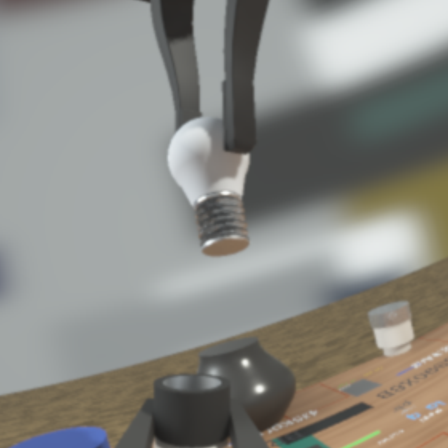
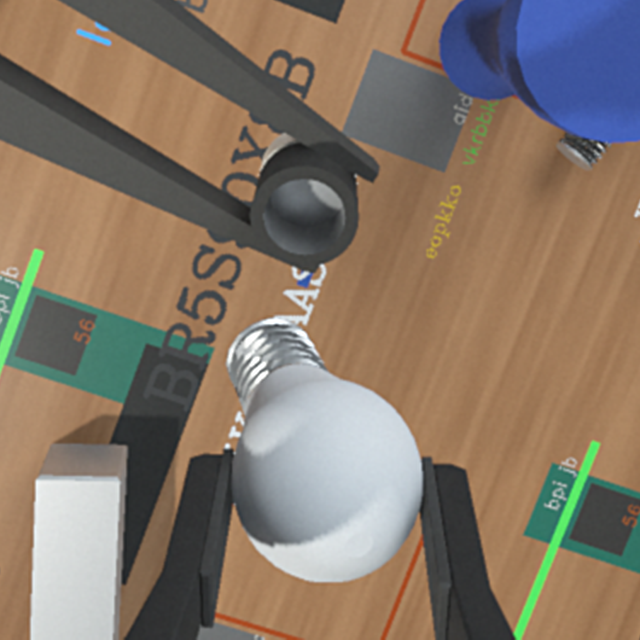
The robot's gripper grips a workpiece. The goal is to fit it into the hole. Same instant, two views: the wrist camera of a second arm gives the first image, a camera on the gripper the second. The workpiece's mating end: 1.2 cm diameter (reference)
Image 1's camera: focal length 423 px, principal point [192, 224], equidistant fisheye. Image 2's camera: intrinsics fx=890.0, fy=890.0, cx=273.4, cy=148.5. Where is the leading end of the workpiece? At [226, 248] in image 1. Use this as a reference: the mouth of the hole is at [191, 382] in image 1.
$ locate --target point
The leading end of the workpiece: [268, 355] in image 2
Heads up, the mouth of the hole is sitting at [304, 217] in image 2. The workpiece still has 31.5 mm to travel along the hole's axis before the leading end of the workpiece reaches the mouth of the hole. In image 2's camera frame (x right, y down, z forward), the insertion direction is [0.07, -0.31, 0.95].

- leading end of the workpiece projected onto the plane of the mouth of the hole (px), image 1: [225, 381]
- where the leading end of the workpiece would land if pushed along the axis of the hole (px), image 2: [282, 255]
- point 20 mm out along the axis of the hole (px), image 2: [299, 271]
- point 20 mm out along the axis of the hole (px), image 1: [191, 298]
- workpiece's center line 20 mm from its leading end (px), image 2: [312, 447]
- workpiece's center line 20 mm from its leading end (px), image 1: [211, 174]

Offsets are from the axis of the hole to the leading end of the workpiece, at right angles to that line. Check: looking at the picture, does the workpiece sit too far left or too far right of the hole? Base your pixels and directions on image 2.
Too far left

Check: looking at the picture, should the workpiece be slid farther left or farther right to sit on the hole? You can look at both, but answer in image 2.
Farther right

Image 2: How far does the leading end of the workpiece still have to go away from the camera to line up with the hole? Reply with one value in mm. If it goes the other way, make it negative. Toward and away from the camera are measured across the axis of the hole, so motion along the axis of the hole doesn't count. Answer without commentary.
-7.4

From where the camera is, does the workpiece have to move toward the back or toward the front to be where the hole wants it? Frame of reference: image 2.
front

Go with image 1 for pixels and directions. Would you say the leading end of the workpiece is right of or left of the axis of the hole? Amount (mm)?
right, 7.9 mm

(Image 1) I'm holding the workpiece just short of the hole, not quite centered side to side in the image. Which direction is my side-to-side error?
Rightward.
